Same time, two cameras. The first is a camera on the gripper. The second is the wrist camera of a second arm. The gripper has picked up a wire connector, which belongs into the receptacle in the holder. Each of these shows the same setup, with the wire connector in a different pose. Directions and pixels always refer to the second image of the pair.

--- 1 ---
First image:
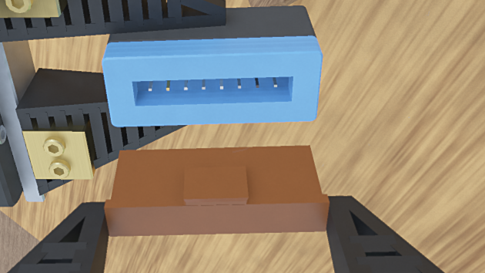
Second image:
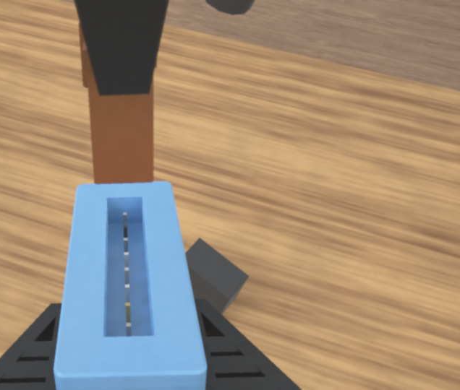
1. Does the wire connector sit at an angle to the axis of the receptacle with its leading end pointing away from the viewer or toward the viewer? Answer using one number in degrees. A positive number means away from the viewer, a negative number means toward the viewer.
0

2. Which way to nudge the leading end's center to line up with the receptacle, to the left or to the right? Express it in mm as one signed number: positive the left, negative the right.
0.0

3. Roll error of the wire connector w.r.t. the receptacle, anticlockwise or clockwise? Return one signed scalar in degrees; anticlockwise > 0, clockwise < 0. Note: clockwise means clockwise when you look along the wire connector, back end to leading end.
0
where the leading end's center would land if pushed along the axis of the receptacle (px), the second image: (126, 253)

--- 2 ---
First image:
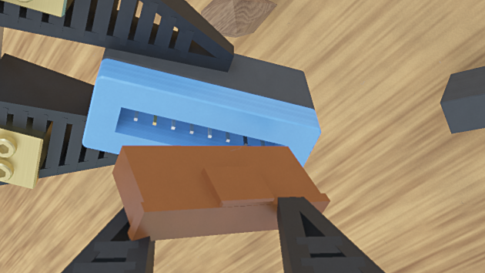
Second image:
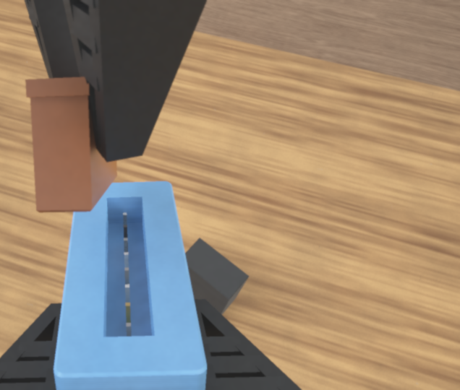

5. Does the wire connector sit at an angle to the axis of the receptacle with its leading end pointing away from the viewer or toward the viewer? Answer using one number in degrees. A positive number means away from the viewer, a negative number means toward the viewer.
-22

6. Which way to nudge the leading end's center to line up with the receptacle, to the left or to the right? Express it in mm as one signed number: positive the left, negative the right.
-5.9

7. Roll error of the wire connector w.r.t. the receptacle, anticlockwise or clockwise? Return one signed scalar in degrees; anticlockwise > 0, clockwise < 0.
-4
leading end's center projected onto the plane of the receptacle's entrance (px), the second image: (90, 257)

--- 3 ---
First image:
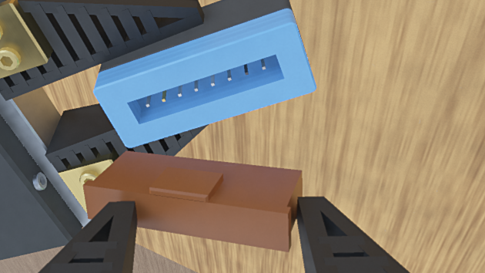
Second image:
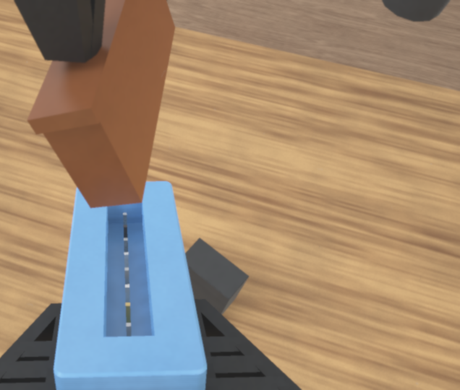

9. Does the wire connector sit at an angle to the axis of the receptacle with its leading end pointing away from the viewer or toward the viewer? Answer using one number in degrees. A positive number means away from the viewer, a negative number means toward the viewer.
16

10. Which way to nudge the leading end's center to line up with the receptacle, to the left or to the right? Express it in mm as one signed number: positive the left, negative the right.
2.5

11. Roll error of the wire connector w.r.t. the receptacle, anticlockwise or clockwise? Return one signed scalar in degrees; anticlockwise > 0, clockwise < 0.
-14
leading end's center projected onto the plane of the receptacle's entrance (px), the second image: (141, 253)

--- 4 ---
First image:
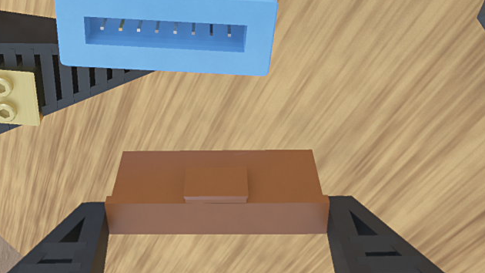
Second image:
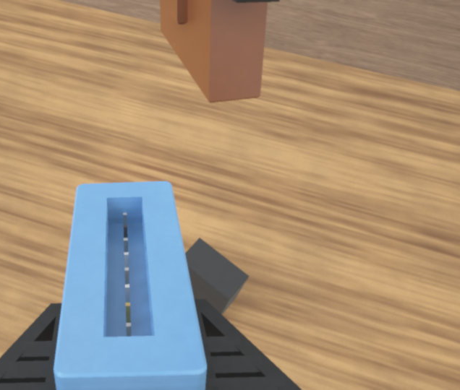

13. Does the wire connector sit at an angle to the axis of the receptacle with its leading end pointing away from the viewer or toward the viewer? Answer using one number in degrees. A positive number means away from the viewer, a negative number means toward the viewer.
1

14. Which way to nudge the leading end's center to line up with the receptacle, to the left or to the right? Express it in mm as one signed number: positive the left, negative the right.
11.8

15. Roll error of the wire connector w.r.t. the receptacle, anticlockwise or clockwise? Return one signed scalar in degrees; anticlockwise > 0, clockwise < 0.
5
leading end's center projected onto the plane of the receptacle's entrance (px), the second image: (193, 211)

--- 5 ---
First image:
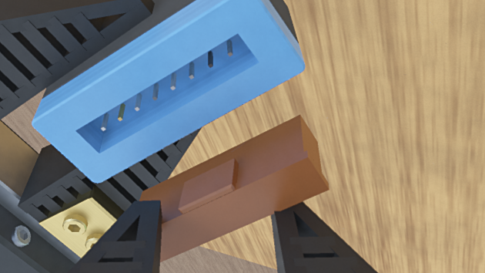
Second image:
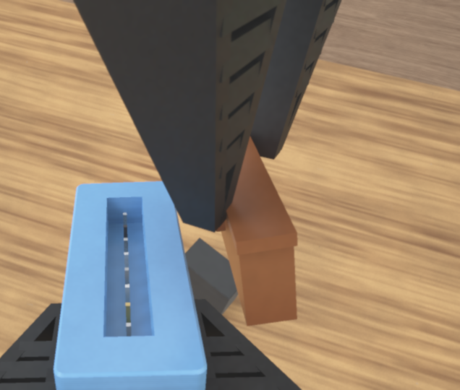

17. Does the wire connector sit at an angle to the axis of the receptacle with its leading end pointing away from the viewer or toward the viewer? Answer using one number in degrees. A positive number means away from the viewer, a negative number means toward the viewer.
2

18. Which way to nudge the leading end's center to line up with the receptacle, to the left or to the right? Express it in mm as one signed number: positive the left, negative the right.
19.5

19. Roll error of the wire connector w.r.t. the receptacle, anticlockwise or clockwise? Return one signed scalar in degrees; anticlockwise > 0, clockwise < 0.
-1
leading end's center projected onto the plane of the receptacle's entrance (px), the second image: (244, 247)
